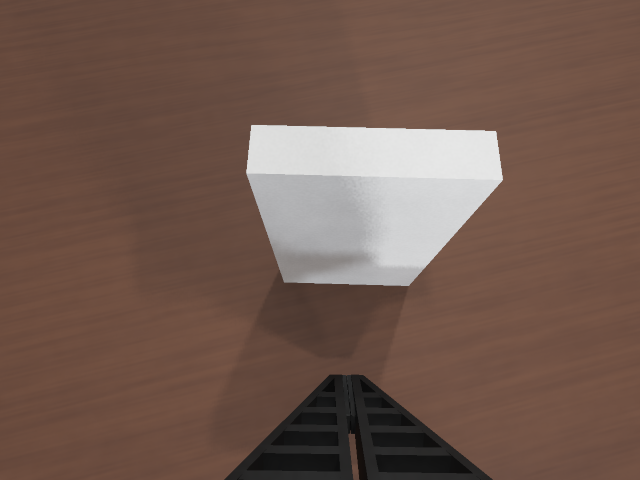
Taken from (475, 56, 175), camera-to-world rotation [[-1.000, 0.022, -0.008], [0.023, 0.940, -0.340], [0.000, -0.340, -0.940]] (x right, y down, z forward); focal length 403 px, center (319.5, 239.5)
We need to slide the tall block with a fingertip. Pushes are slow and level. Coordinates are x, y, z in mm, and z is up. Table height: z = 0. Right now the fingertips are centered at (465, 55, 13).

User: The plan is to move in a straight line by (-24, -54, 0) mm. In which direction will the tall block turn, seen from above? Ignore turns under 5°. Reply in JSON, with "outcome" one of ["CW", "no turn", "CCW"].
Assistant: {"outcome": "CCW"}

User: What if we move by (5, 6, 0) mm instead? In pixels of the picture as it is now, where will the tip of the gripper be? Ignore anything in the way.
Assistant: (332, 398)

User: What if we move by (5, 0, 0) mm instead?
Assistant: (332, 383)

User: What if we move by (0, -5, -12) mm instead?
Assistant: (343, 370)

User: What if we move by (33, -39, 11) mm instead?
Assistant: (257, 276)

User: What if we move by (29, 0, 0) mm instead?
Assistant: (269, 384)
